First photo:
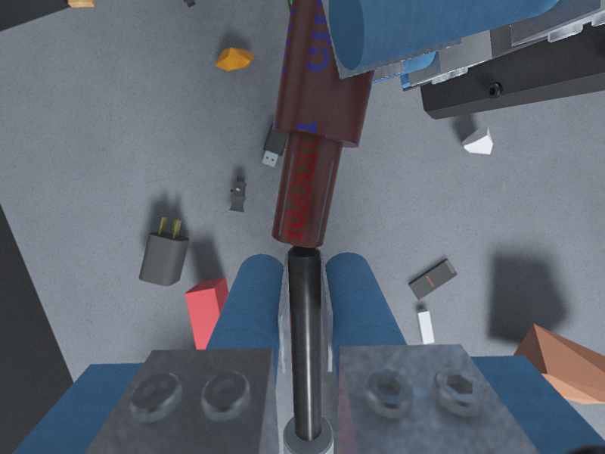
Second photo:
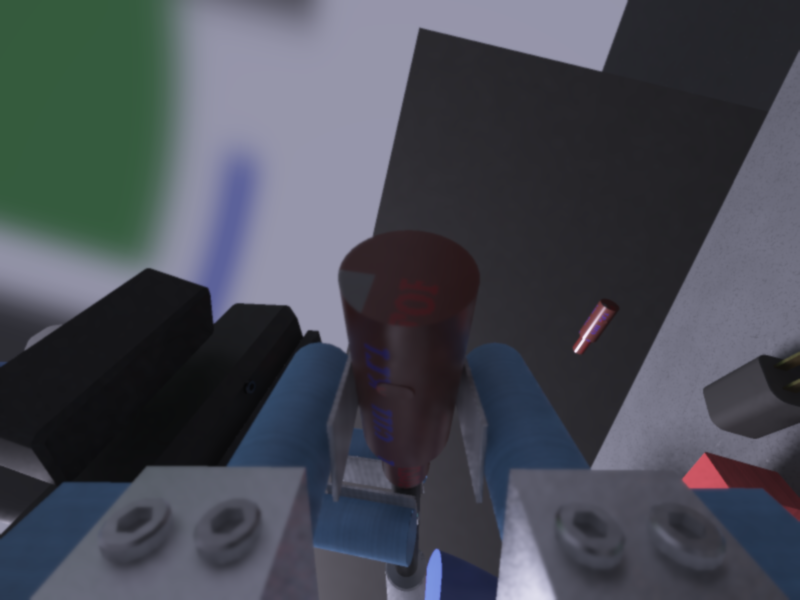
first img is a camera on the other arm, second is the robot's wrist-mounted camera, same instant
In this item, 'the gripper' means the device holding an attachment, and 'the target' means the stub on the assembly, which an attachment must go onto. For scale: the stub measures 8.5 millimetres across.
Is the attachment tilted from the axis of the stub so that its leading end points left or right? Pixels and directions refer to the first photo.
left
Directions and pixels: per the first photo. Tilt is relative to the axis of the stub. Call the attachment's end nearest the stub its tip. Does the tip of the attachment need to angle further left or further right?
Further right
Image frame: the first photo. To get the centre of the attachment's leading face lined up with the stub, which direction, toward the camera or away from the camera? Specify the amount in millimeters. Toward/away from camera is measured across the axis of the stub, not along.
away, 0.4 mm
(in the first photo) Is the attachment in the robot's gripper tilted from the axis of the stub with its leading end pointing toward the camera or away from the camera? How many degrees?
toward, 3°
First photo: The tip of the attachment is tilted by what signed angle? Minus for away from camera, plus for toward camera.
+3°
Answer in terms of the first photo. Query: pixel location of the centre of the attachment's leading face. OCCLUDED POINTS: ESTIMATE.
(297, 239)
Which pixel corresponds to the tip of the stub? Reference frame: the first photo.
(303, 244)
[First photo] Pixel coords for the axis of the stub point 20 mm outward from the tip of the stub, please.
(302, 164)
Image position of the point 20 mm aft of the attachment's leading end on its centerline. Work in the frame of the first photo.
(311, 160)
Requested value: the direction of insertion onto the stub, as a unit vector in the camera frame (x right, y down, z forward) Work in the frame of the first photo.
[0.02, 0.97, 0.25]
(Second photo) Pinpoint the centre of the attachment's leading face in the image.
(405, 463)
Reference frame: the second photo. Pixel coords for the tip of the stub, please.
(405, 472)
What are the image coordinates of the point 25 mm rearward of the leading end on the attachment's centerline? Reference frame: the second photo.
(406, 423)
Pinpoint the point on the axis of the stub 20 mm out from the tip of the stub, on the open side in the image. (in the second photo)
(405, 427)
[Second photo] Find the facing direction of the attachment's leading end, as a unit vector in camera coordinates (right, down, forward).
[0.01, 0.69, 0.72]
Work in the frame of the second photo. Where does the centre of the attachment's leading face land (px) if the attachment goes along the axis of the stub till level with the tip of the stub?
(405, 466)
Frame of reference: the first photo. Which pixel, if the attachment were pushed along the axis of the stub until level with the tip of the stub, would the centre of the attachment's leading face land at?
(297, 245)
